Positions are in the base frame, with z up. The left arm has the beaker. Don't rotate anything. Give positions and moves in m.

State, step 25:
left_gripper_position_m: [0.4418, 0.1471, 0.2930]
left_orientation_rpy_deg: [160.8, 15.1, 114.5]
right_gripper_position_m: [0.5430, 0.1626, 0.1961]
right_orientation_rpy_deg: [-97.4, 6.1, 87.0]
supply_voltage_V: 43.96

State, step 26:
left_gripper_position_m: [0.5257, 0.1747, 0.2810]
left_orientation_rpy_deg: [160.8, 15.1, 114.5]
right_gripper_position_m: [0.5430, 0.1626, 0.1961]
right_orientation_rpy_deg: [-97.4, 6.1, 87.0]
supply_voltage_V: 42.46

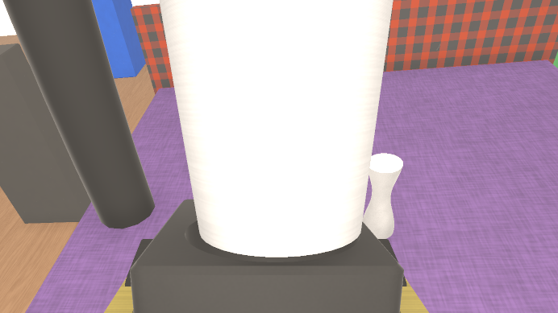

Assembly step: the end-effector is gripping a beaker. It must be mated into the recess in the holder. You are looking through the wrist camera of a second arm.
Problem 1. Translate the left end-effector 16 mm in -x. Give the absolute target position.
[0.5097, 0.1747, 0.2810]
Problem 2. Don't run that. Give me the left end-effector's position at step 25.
[0.4418, 0.1471, 0.2930]
